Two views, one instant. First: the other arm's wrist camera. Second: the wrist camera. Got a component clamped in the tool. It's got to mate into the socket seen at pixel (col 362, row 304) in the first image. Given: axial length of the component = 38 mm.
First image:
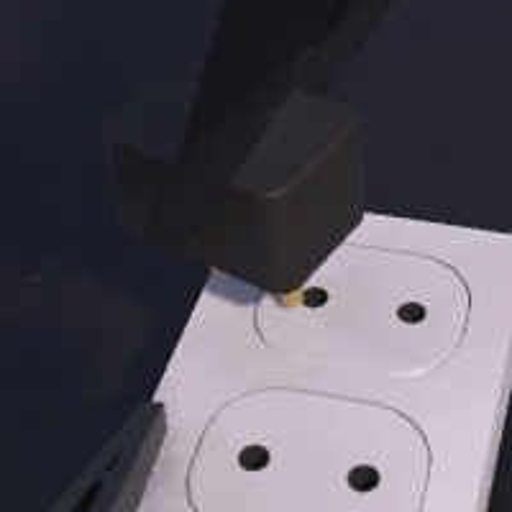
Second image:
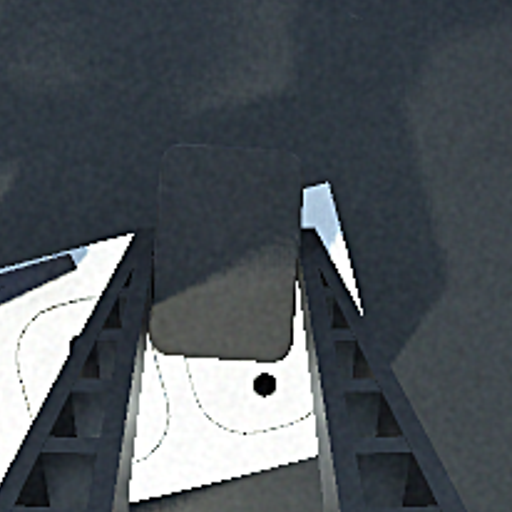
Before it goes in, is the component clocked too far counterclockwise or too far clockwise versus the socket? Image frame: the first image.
clockwise
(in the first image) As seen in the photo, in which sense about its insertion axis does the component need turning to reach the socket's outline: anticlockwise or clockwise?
anticlockwise
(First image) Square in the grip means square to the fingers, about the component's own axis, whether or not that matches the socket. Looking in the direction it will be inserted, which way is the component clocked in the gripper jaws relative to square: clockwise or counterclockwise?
Clockwise
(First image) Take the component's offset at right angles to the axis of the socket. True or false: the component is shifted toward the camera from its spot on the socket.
False
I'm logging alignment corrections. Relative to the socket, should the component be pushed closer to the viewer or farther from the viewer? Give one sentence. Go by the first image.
It should be pushed closer to the viewer.
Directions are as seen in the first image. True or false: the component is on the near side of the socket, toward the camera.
False
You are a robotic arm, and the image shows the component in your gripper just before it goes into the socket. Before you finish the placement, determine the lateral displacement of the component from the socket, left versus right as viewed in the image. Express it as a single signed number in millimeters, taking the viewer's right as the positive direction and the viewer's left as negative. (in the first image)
-20.5 mm
